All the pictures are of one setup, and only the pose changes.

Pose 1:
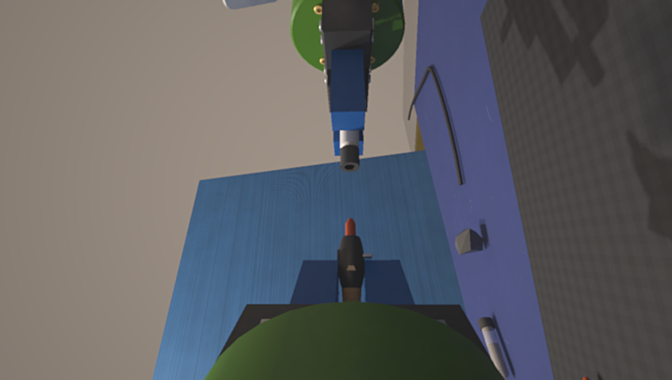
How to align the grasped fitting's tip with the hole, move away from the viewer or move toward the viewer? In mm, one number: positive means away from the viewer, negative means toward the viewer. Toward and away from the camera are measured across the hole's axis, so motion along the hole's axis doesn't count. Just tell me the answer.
0.0

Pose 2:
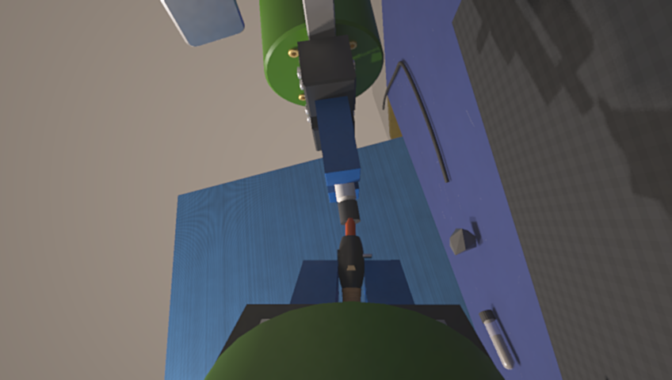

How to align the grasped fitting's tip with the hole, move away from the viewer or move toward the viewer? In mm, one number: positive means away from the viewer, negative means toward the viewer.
6.7

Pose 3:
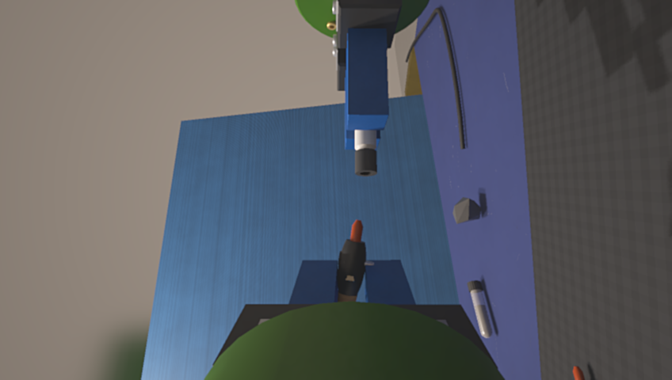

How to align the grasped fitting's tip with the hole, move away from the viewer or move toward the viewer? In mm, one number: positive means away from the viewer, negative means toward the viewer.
0.4

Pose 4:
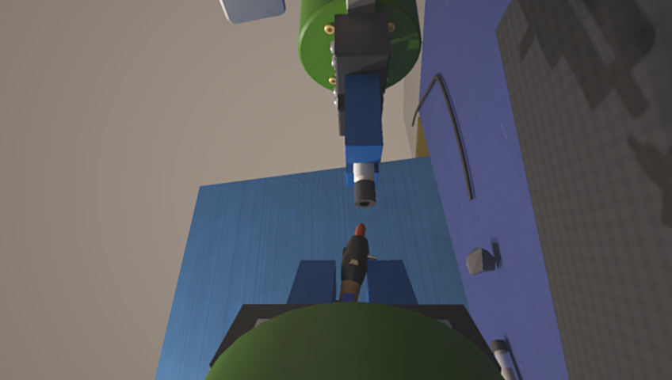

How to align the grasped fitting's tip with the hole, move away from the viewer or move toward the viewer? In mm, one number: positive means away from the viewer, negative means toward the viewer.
-10.5

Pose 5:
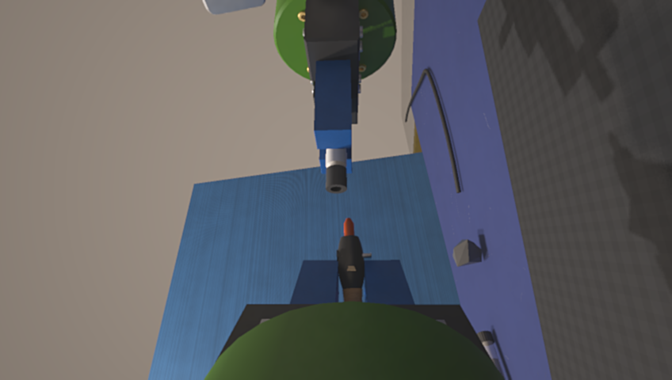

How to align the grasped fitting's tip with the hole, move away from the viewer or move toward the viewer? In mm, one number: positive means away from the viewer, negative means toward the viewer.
-6.1

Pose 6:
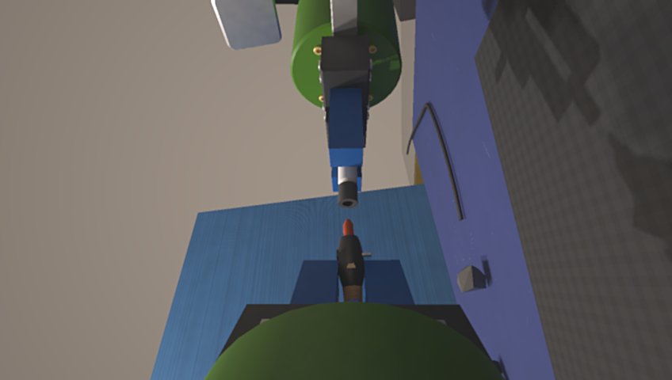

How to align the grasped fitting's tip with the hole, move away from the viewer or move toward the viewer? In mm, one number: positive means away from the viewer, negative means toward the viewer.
1.6

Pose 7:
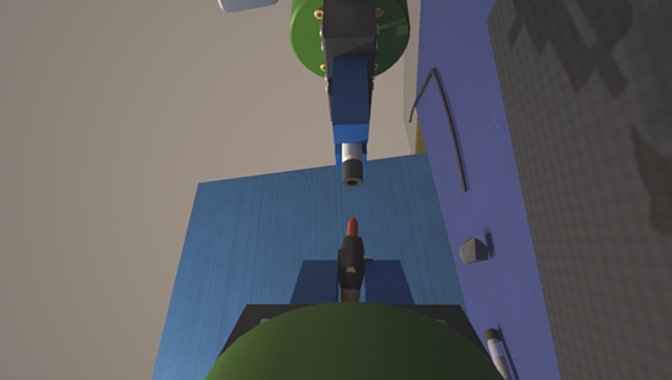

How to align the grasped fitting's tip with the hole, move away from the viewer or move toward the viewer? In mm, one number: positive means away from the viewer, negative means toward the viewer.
-3.6

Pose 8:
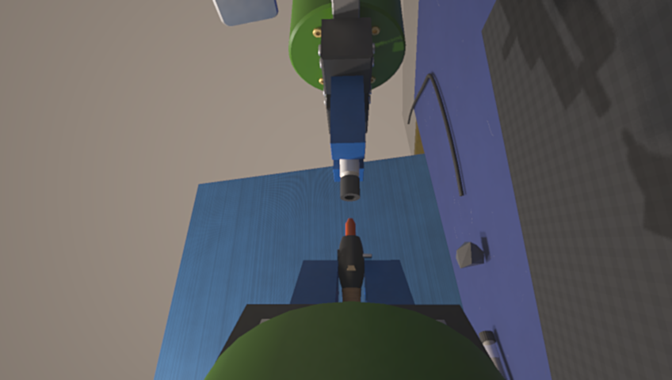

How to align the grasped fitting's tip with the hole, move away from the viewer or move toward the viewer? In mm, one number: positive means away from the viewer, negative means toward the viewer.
3.1
